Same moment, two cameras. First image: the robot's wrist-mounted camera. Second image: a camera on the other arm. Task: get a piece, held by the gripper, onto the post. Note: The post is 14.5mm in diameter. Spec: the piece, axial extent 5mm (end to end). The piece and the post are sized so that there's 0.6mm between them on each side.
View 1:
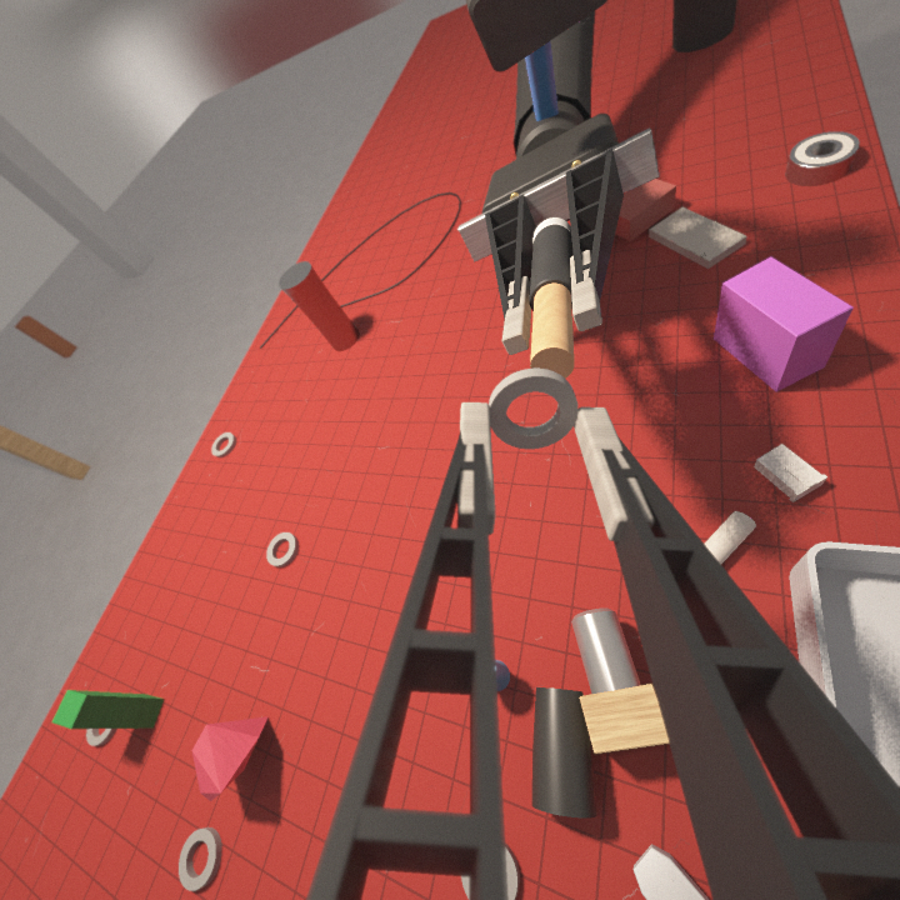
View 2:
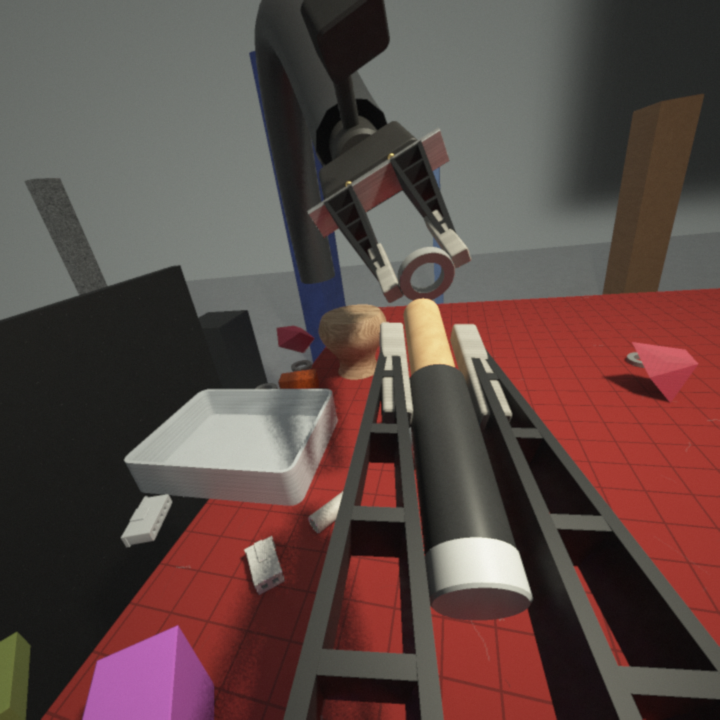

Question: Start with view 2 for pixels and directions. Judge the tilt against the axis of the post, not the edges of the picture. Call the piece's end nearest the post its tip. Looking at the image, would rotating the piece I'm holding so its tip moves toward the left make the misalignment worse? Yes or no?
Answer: No
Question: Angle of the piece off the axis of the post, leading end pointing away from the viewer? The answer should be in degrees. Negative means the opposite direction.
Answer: +8
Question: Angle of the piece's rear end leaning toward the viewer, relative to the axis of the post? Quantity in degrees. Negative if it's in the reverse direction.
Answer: +8
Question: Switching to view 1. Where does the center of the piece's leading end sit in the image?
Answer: (531, 406)
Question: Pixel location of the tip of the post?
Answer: (552, 365)
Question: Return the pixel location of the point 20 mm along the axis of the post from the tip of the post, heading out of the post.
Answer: (551, 405)
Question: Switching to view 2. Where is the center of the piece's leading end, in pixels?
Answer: (427, 278)
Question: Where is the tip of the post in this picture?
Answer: (421, 314)
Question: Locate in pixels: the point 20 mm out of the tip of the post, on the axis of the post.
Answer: (416, 291)
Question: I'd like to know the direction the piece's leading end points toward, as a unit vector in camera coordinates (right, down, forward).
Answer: [0.13, 0.69, -0.71]
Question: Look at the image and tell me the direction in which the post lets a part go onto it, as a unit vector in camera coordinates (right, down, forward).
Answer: [-0.05, 0.63, -0.78]
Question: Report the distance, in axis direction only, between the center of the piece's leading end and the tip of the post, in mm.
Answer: 23 mm
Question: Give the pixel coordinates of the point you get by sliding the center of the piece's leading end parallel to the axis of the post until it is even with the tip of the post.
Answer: (434, 304)
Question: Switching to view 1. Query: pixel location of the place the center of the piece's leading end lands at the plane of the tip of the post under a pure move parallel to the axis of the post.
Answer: (533, 359)
